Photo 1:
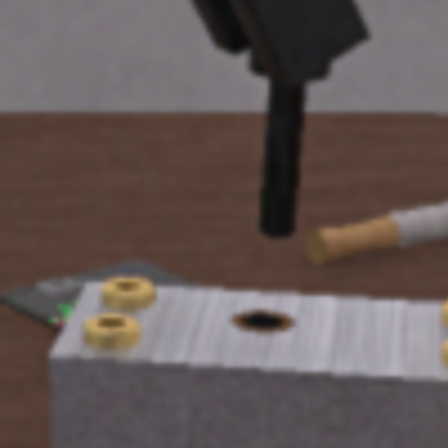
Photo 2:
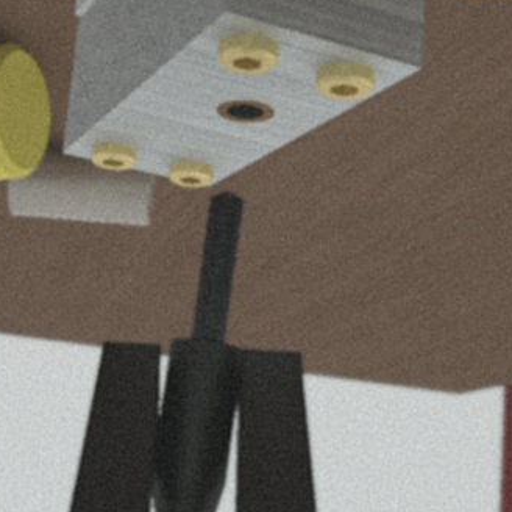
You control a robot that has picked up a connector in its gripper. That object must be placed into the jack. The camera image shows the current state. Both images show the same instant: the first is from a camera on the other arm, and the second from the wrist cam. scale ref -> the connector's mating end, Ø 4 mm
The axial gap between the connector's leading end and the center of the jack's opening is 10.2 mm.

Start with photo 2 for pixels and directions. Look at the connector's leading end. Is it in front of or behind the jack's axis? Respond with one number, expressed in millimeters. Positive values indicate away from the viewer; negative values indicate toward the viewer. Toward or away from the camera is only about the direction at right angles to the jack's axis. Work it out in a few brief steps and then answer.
Photo 2: leading end at (227, 194), jack at (245, 111)
Photo 1: leading end at (276, 235), jack at (262, 321)
Let g be the gap along the axis, d the offset away from photo 2's camera, and s the offset to the right in photo 2
s ≈ -1.2 mm
In photo 2 it looks 9.7 mm out along the axis: 0.93 g + 0.38 d = 9.7
In photo 1 it looks 1.1 mm across the axis (right is positive): 0.93 d - 0.38 s = 1.1
Solving: g = 10.1 mm, d = 0.7 mm
Answer: 0.7
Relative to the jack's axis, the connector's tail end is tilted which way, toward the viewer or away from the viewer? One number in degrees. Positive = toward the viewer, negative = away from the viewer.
-1
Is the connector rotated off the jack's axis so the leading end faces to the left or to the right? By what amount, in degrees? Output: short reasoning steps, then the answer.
Leading end at (227, 194)
30 mm back along its center line: (192, 450)
If it were straight, that would be at (205, 451)
The difference has a component of 12.7 px to the left
At about 8.96 px/mm, that's 12.7 / 8.96 = 1.4 mm
Its tail end leans asin(1.4 / 30) = 3° that way, so its leading end points to the right
Answer: 3° right
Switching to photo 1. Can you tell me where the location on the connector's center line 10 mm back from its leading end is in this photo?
(283, 145)
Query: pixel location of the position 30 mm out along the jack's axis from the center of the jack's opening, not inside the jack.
(272, 49)
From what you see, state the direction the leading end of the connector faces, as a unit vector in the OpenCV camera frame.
[-0.08, 0.90, 0.42]
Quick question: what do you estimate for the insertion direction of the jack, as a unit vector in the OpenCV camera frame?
[-0.04, 0.92, 0.39]
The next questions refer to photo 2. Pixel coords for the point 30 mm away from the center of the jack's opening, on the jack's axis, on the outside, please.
(223, 362)
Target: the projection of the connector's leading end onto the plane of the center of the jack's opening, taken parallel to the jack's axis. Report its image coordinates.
(234, 113)
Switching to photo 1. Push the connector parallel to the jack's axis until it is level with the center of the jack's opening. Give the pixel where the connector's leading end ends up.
(273, 324)
